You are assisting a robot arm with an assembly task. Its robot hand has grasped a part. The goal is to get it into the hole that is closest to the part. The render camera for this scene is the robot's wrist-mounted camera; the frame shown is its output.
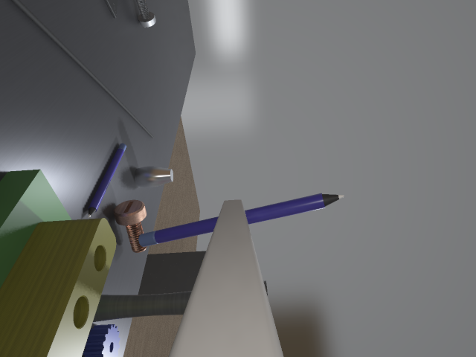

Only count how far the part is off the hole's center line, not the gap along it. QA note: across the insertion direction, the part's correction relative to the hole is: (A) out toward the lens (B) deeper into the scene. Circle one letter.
A
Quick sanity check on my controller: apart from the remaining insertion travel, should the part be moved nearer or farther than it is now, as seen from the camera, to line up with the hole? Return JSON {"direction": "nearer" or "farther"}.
{"direction": "nearer"}
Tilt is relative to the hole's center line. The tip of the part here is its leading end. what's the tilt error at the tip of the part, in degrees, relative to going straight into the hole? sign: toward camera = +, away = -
-17.1°
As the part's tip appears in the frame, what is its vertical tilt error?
Tip tilted down
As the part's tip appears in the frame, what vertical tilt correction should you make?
Tip tilted up
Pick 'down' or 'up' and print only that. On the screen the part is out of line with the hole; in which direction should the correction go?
down
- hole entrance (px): (100, 258)
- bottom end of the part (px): (141, 240)
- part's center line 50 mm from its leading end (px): (224, 222)
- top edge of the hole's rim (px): (100, 245)
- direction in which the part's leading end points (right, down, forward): [-0.93, 0.24, 0.29]
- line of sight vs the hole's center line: 65.1°
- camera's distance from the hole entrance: 19.3 cm
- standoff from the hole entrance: 21.3 mm
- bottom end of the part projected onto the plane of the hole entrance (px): (102, 242)
